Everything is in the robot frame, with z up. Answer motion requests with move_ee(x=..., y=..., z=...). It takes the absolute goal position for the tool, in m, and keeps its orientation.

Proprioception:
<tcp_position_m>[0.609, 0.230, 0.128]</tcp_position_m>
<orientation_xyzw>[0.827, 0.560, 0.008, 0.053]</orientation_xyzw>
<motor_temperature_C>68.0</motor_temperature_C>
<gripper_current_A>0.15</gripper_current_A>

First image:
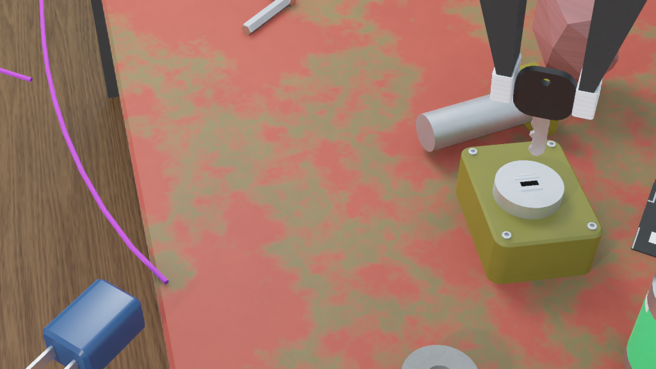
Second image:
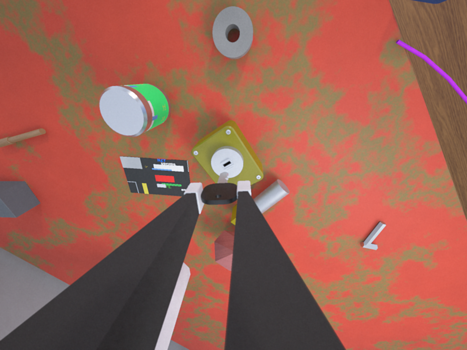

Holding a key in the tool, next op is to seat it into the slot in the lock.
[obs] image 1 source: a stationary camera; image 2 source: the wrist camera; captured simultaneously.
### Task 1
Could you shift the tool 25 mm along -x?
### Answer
move_ee(x=0.584, y=0.230, z=0.128)
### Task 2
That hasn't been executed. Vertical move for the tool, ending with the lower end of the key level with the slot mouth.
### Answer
move_ee(x=0.609, y=0.230, z=0.110)
